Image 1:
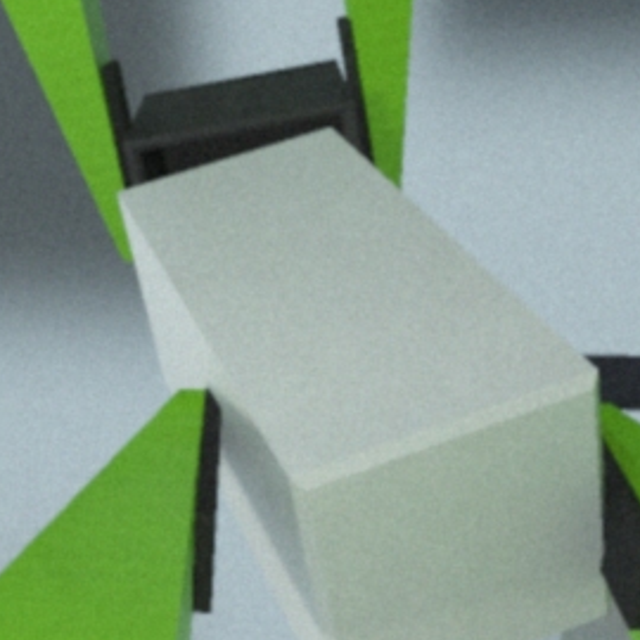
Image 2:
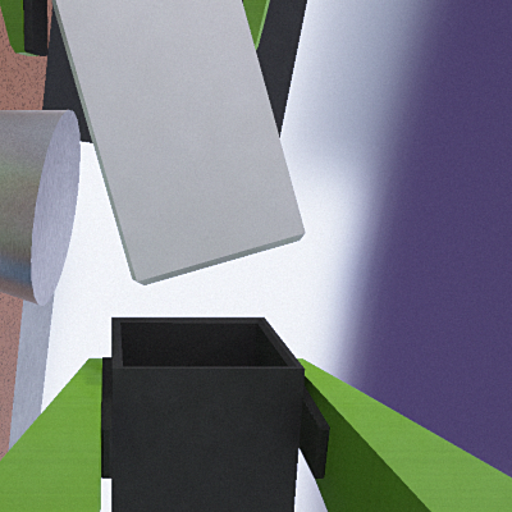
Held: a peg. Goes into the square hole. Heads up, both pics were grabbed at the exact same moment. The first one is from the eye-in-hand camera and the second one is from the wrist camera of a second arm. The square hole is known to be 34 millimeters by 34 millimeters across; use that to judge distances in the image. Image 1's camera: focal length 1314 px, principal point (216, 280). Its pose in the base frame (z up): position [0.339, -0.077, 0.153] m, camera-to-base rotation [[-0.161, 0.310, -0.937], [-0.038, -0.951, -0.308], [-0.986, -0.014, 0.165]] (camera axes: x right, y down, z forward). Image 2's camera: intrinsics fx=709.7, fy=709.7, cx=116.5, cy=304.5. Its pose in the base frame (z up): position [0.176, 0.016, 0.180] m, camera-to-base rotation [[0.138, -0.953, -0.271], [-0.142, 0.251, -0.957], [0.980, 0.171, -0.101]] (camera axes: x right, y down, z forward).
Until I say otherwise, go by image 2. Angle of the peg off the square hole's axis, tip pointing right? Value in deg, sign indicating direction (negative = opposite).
18
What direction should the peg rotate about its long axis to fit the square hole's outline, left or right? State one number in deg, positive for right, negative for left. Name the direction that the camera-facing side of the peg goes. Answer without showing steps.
-1
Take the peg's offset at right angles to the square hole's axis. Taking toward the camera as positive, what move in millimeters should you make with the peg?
-1.5 mm
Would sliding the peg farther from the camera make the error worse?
No
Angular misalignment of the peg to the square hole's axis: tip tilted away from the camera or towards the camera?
Towards
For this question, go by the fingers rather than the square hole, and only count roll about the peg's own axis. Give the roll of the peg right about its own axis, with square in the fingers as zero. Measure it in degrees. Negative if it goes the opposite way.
13
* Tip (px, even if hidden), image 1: (243, 254)
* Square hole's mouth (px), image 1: (258, 231)
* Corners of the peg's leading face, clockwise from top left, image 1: (124, 194), (321, 134), (350, 308), (168, 368)
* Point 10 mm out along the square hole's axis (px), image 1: (258, 248)
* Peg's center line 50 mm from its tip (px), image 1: (367, 421)
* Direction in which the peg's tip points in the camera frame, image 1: [-0.29, -0.43, 0.86]
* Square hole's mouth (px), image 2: (197, 339)
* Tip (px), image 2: (210, 264)
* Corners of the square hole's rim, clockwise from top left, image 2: (120, 318), (257, 319), (291, 365), (123, 365)
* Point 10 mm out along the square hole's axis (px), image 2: (198, 296)
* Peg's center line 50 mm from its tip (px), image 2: (147, 38)
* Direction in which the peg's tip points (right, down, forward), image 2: [0.28, 0.96, 0.05]
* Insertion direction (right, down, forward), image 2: [0.00, 0.97, 0.25]
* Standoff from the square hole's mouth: 17.7 mm
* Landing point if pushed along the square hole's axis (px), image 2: (207, 342)
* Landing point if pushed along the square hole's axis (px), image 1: (243, 223)
